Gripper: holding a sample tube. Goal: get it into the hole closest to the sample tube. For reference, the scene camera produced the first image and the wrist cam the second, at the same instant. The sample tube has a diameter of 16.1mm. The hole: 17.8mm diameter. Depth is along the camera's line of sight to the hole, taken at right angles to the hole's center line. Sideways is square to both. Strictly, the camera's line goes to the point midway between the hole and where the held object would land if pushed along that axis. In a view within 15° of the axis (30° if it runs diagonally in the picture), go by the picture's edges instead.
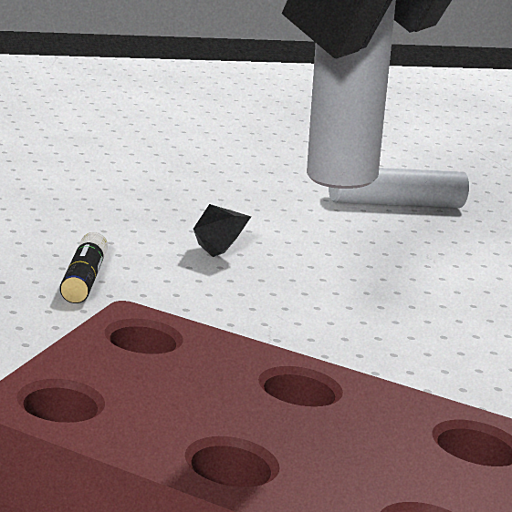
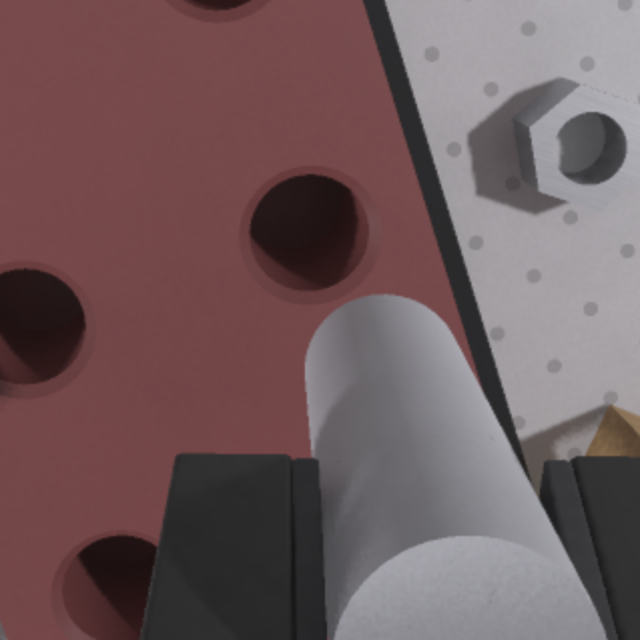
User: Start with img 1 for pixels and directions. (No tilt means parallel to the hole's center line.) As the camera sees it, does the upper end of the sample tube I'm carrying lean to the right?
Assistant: No
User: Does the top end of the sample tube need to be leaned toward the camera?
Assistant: No
